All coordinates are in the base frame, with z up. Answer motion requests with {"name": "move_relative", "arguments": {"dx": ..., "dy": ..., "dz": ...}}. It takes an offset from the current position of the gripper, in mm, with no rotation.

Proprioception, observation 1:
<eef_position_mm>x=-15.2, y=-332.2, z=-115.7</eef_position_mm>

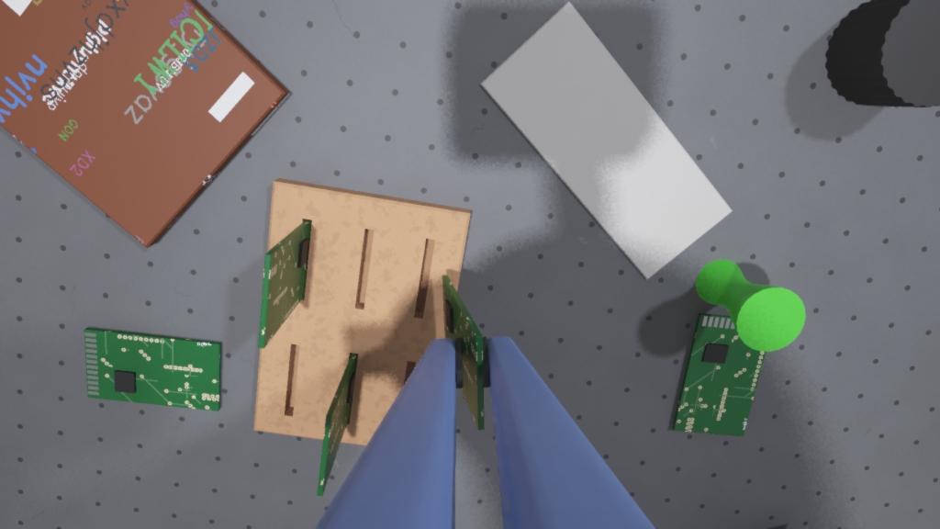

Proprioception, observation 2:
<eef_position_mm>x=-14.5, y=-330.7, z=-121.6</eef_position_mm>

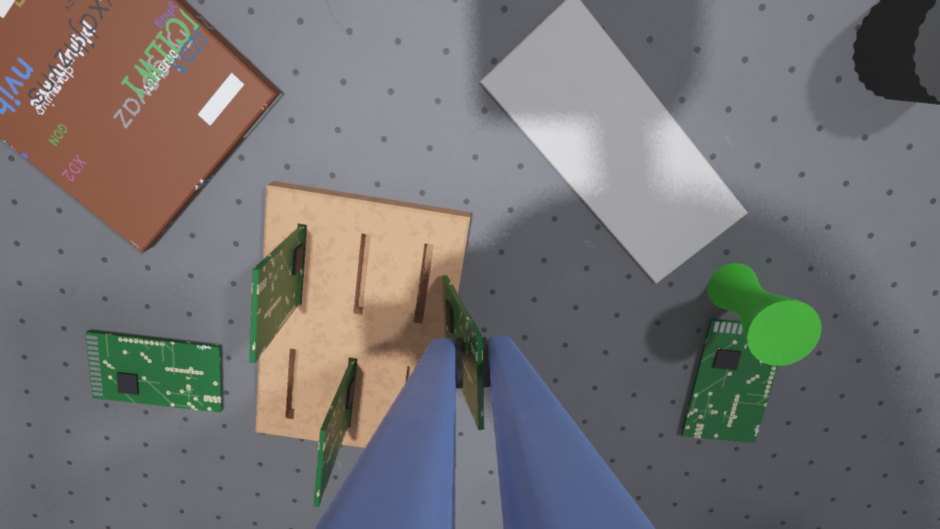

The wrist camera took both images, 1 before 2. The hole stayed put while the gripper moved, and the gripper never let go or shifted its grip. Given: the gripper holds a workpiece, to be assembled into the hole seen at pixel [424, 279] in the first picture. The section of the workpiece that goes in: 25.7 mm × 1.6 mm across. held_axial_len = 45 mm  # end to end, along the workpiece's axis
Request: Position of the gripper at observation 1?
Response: x=-15.2, y=-332.2, z=-115.7

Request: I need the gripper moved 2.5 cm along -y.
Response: {"name": "move_relative", "arguments": {"dx": 0.0, "dy": -25.0, "dz": 0.0}}
